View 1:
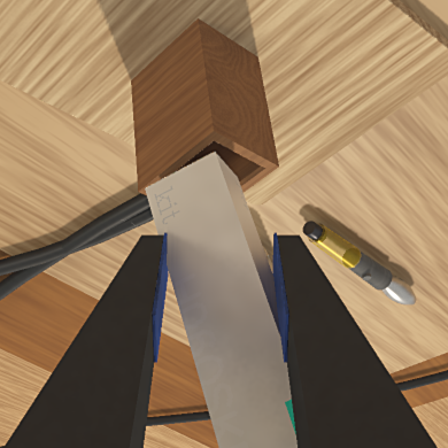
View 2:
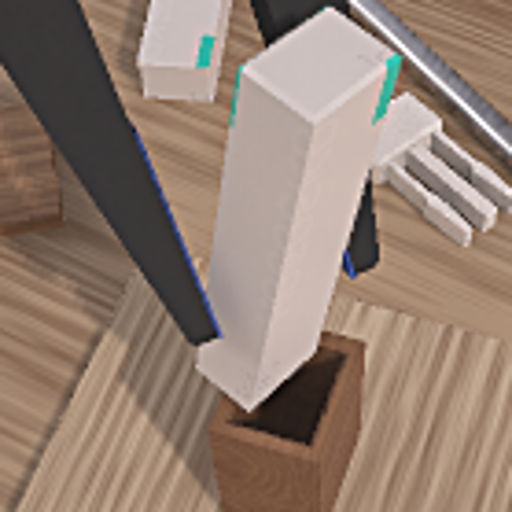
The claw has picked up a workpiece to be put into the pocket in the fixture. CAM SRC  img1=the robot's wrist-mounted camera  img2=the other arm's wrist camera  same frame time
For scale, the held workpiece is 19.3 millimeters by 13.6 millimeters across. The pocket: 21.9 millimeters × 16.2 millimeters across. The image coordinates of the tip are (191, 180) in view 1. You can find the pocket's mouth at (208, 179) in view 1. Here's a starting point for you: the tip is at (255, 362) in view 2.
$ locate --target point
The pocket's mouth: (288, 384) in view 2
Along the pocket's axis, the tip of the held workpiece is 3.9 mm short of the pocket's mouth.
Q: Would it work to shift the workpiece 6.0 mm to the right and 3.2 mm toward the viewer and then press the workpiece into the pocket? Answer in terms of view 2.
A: No. Swing the workpiece's rear end 10 degrees to the left, pivoting on its tip. Roll it 21 degrees anticlockwise, as seen from its rear end. Then make that move, and push it straight in.
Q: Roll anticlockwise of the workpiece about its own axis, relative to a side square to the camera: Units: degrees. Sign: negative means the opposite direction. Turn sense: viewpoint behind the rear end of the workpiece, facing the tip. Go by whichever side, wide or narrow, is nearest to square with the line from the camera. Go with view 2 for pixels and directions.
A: -31
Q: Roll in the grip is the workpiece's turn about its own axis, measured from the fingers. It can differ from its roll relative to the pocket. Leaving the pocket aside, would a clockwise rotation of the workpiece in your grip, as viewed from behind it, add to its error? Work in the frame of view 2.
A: No
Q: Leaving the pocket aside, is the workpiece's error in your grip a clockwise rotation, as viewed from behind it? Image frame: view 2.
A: No
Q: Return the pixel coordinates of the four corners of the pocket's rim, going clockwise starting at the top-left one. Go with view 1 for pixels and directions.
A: (156, 189), (214, 143), (261, 168), (203, 211)
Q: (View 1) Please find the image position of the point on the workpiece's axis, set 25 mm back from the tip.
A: (218, 265)
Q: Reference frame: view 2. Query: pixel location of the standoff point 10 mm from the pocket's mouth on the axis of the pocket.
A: (287, 357)
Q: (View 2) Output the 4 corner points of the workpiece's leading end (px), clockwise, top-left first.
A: (201, 370), (262, 317), (308, 354), (248, 409)
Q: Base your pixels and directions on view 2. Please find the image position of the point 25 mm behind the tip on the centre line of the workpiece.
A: (273, 282)
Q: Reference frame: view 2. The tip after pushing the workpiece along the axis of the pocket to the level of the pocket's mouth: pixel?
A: (256, 373)
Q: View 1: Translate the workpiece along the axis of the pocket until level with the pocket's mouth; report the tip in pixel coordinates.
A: (189, 168)
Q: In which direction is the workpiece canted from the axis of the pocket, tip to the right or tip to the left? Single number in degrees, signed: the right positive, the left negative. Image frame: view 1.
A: -9
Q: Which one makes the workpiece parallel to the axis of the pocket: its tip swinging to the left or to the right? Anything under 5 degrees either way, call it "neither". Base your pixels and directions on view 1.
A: right
